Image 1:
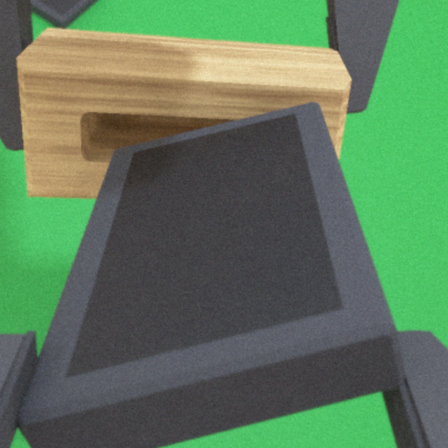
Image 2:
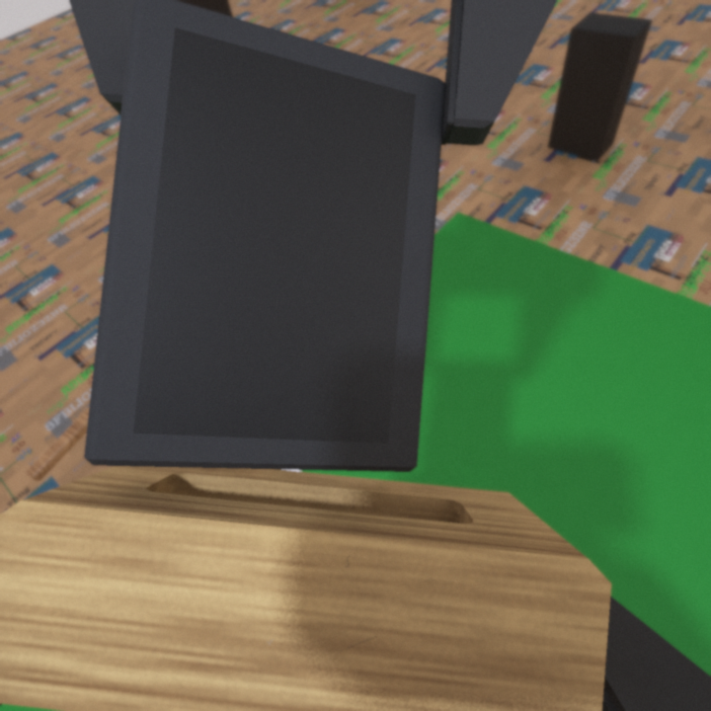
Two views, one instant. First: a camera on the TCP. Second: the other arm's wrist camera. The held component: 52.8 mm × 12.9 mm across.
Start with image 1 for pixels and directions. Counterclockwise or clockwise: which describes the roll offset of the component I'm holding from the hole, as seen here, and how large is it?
Counterclockwise, 18°.
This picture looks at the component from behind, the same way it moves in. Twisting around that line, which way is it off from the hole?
Counterclockwise.
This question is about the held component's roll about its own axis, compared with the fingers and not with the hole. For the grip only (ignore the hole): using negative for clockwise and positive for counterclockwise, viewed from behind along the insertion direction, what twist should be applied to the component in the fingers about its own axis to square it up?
-18°
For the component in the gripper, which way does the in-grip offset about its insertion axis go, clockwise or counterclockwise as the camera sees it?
counterclockwise
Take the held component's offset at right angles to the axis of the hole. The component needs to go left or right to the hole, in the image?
Left
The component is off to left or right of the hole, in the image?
Right
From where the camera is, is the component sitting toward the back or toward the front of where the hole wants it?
front
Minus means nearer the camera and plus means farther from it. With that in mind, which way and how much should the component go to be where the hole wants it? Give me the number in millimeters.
+3.0 mm
